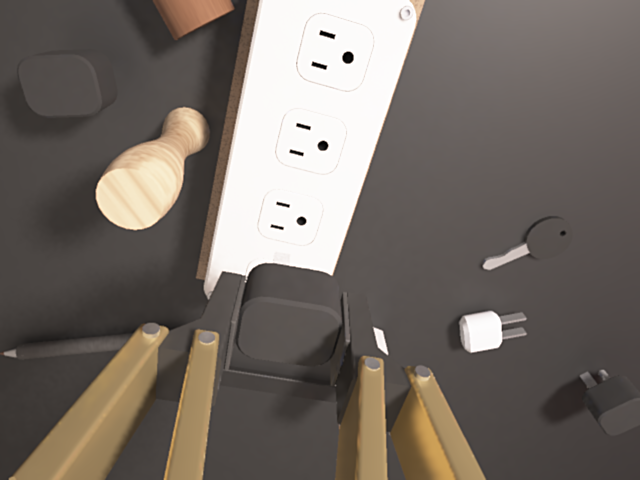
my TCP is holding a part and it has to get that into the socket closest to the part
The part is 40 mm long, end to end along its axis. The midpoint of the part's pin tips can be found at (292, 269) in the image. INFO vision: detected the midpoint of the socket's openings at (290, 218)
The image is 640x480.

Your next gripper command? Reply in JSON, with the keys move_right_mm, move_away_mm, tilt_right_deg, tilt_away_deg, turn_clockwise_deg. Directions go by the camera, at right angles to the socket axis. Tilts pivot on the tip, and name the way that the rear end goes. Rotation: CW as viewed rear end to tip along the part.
{"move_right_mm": -1.8, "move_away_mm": 2.3, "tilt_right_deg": 1, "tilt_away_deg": -2, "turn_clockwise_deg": 4}

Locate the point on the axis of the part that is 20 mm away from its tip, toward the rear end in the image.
(290, 299)

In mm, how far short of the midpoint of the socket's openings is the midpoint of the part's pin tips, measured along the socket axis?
53 mm

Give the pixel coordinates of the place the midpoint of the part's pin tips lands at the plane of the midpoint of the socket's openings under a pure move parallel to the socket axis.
(293, 214)
